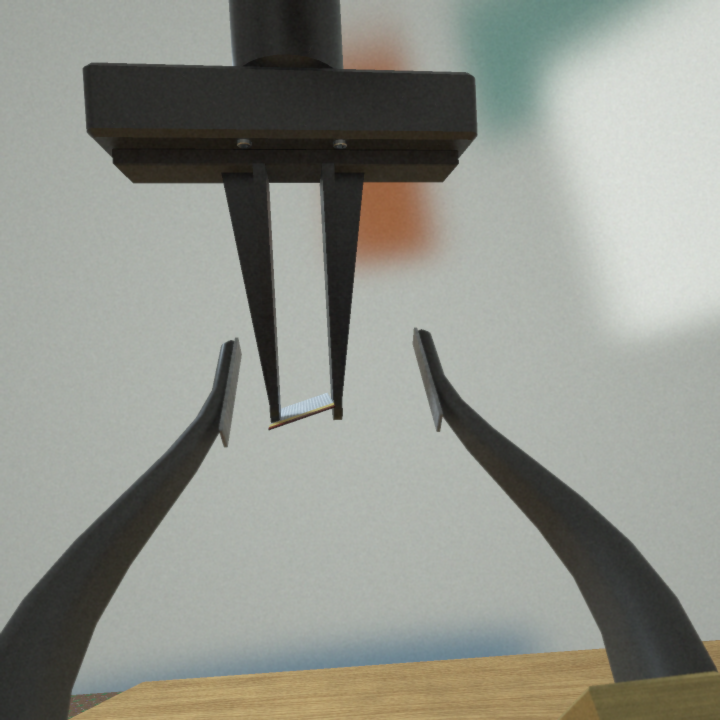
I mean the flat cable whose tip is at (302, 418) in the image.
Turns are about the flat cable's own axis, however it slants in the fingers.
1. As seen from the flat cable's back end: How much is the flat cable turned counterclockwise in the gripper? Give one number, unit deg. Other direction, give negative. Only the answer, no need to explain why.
-16
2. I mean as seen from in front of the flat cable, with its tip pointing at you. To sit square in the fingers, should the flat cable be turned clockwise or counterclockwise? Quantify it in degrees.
Clockwise, 16 degrees
